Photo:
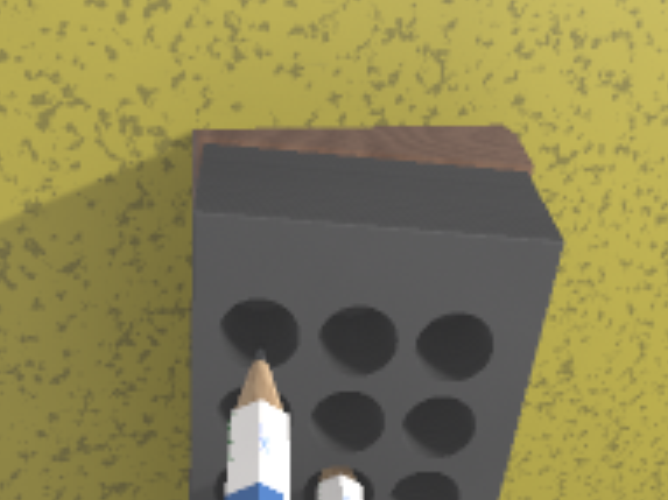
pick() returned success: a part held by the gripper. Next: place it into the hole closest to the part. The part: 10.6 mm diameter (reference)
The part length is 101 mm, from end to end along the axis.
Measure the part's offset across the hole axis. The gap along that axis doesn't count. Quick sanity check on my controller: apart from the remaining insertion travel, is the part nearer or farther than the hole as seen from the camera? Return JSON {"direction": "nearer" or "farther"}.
{"direction": "nearer"}

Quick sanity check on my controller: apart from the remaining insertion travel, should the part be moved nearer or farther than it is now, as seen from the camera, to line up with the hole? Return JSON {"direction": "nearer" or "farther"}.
{"direction": "farther"}

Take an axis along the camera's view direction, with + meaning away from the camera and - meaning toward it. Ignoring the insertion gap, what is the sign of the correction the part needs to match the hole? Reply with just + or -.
+
